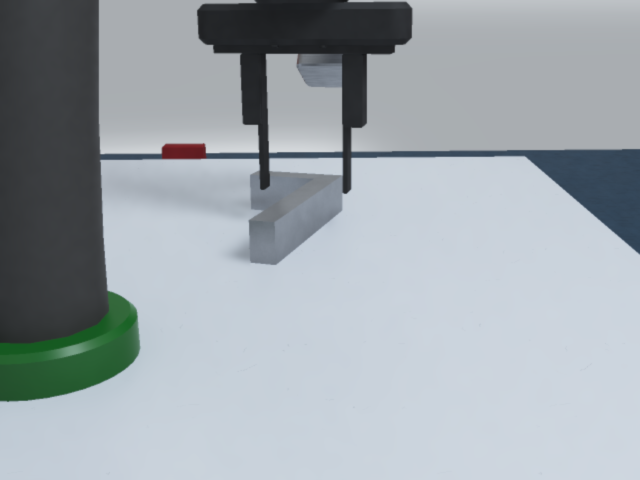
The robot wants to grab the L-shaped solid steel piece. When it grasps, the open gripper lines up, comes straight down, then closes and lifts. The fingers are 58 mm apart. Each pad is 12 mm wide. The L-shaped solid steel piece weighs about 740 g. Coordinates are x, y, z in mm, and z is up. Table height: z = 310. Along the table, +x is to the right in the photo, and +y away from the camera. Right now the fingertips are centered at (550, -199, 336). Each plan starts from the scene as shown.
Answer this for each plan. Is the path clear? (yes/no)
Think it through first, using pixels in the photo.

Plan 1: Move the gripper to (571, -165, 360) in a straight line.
Path of the gripper's tip: (305, 190) to (333, 148)
Height above the table: 26 mm to 50 mm
Nothing is in the way.
Answer: yes

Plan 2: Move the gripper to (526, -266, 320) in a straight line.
Path of the gripper's tip: (305, 190) to (267, 237)
Height above the table: 26 mm to 10 mm
Nothing is in the way.
Answer: yes

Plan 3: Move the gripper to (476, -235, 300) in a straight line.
Path of the gripper's tip: (305, 190) to (199, 253)
Height above the table: 26 mm to -10 mm
After 24 mm, a finger hits the L-shaped solid steel piece at (319, 205).
Answer: no

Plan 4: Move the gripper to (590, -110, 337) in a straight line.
Path of the gripper's tip: (305, 190) to (356, 164)
Height above the table: 26 mm to 27 mm
After 27 mm, a finger hits the L-shaped solid steel piece at (286, 178).
Answer: no

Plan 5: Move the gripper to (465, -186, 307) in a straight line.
Path of the gripper's tip: (305, 190) to (193, 225)
Height above the table: 26 mm to -3 mm
After 16 mm, a finger hits the L-shaped solid steel piece at (325, 187).
Answer: no
